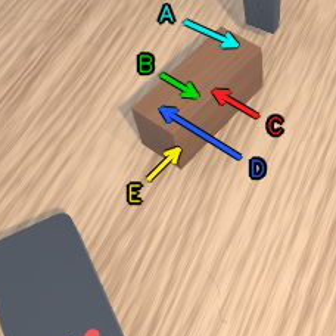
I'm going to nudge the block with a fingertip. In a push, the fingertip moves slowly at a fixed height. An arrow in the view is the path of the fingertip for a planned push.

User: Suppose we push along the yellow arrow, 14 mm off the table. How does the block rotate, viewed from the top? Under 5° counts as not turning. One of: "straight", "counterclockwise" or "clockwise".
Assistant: straight
